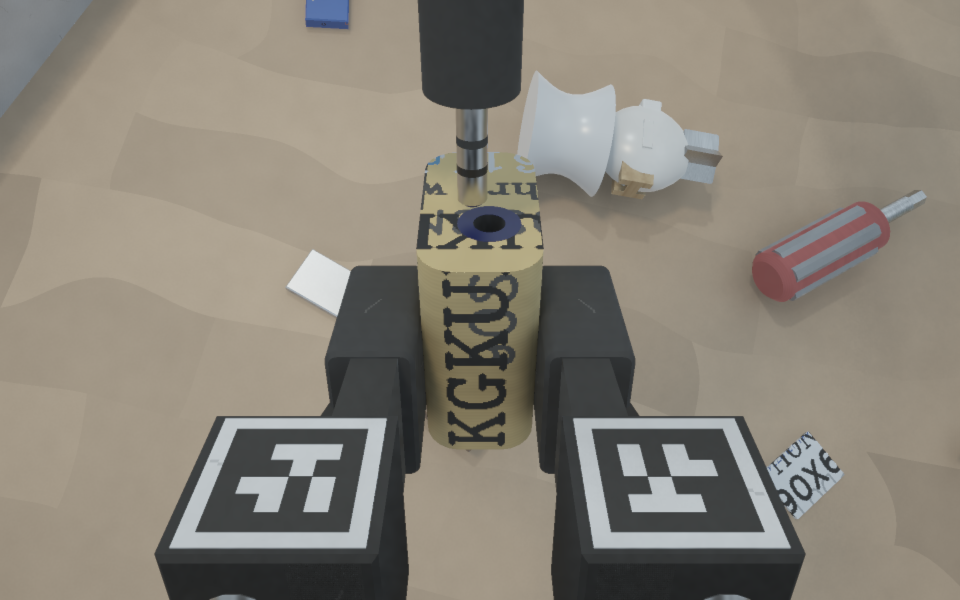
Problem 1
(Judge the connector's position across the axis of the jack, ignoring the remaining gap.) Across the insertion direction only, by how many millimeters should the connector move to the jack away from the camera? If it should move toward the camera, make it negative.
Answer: -1 mm
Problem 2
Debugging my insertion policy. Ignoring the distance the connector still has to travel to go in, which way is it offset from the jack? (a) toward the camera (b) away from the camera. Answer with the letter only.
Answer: b
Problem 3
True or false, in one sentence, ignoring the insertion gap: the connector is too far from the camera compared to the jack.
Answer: True, it is too far from the camera.
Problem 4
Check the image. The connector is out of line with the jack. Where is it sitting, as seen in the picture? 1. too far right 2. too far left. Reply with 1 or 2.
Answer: 2
